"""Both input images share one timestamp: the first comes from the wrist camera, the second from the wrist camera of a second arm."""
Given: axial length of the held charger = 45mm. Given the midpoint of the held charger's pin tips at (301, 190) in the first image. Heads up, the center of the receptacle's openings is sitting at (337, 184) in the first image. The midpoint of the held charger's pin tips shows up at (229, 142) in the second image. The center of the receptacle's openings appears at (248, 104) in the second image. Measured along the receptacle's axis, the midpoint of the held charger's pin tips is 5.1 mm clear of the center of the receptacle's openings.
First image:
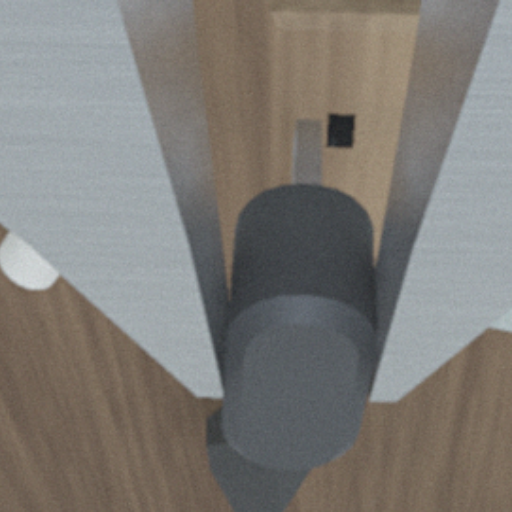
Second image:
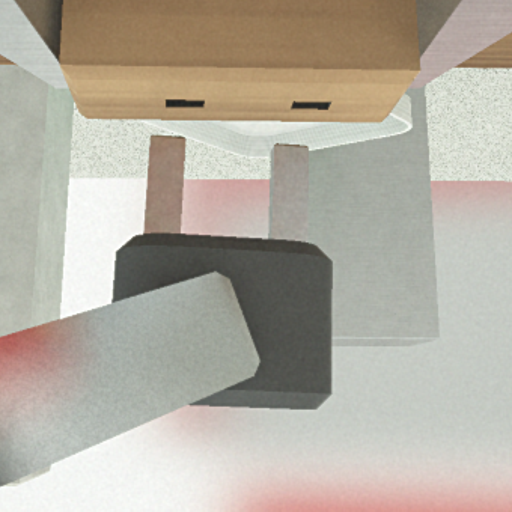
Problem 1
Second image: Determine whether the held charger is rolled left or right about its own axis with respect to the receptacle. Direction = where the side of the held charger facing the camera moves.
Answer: right

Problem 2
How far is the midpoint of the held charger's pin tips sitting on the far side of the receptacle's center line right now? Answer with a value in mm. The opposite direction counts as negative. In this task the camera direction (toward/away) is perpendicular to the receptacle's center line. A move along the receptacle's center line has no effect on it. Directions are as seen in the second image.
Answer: 6.0

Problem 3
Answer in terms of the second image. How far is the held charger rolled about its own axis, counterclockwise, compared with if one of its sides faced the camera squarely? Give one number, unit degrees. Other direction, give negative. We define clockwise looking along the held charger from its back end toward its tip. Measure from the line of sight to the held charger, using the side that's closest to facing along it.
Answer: -6

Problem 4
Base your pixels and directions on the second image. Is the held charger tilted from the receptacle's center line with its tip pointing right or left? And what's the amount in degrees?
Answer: right, 2°

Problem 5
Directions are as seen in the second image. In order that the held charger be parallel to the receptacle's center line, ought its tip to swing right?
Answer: no

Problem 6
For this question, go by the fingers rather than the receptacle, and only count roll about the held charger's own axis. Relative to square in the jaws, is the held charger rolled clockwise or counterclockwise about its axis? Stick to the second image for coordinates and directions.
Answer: clockwise
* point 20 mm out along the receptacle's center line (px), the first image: (336, 270)
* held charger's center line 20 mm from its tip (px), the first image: (298, 276)
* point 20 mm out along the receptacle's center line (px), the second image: (248, 217)
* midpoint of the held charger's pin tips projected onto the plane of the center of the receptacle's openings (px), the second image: (229, 115)
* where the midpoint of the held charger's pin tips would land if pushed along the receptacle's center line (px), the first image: (301, 168)

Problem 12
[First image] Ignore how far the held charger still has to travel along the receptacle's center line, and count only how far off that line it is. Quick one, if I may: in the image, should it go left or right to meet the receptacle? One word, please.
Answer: right

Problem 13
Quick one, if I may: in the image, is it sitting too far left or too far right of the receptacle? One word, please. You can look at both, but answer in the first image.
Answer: left
